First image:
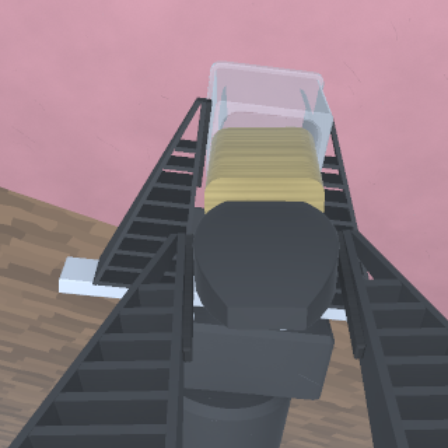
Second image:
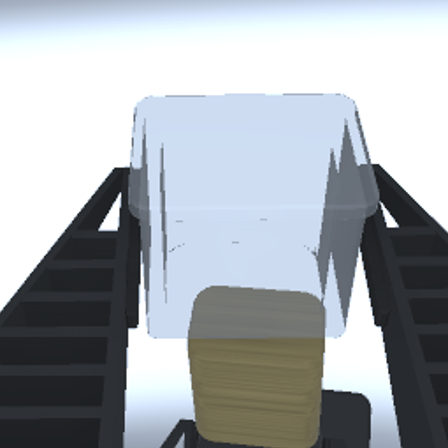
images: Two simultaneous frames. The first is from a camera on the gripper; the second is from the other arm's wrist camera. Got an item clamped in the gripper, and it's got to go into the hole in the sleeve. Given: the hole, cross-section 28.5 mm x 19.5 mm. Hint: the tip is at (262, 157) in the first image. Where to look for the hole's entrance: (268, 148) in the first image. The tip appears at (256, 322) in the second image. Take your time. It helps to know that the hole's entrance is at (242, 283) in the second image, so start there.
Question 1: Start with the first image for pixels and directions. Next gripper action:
Swing the item's back end 3° right and 2° away from the camera, pivoting on its tip. Twist it 9° clockwise, as seen from its back end. Move the item 2 mm right and 5 mm away from the camera. Then slide it straight in.
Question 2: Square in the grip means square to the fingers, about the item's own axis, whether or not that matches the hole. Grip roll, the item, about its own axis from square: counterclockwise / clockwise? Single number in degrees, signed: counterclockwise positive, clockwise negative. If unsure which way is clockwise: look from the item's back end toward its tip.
0
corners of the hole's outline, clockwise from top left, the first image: (225, 111), (322, 123), (308, 182), (216, 172)
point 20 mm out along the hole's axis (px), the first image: (273, 179)
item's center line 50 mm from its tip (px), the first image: (265, 255)
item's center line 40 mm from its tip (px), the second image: (258, 427)
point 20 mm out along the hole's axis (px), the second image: (239, 350)
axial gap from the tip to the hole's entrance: 17 mm
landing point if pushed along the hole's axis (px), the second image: (260, 266)
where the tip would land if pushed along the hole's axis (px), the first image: (258, 133)
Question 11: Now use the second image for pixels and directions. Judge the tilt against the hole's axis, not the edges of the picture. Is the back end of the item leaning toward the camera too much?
No
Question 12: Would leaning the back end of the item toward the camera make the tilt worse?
No
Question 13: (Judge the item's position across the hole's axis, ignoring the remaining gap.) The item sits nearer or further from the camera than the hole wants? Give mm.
Further, 5 mm.
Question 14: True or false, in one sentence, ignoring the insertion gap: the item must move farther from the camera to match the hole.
False, it must not move farther from the camera.
